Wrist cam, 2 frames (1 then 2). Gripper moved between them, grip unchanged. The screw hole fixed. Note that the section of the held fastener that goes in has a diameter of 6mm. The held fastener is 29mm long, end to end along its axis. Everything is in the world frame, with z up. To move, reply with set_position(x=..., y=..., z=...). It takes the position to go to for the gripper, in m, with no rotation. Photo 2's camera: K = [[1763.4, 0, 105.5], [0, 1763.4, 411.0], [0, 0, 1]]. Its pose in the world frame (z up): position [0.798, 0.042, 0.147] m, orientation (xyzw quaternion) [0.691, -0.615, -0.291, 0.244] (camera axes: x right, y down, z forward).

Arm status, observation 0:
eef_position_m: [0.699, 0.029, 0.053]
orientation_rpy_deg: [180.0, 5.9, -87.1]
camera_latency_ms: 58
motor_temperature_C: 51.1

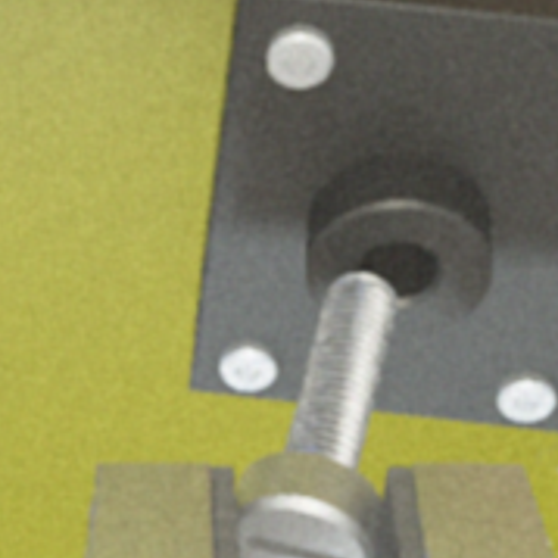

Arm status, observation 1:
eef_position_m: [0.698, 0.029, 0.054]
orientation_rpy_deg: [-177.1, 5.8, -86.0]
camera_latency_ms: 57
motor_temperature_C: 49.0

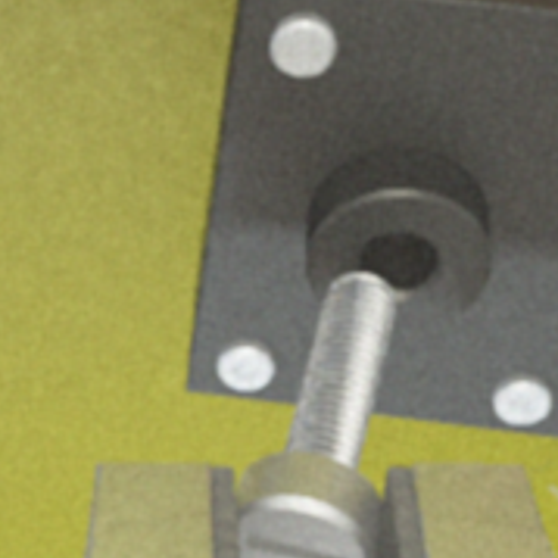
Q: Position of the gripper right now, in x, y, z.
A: [0.698, 0.029, 0.054]
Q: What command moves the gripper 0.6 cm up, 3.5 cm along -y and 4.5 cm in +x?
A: set_position(x=0.743, y=-0.006, z=0.060)
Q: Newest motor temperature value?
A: 49.0 C
